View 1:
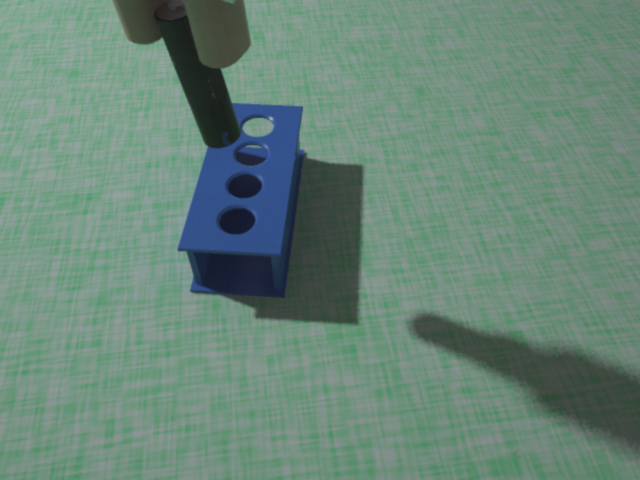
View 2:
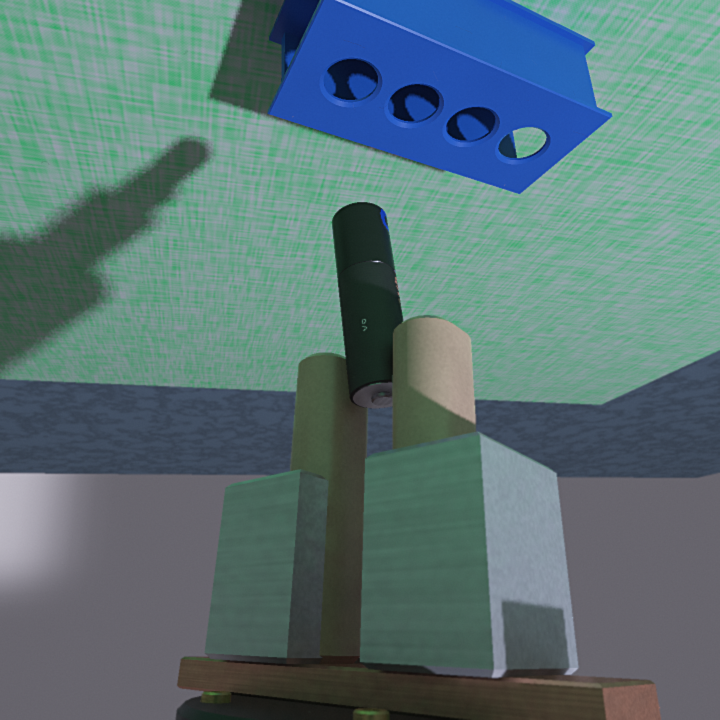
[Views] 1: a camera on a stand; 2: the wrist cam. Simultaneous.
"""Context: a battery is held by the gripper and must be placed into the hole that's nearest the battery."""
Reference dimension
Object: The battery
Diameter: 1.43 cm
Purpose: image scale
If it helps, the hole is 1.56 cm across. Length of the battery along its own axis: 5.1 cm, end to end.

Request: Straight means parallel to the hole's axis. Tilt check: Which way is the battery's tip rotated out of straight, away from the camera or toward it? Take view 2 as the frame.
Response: The tip is rotated 8° away from the camera.

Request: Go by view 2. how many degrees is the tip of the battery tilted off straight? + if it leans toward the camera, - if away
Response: -8°

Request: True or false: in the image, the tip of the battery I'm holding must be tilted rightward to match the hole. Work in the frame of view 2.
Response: True
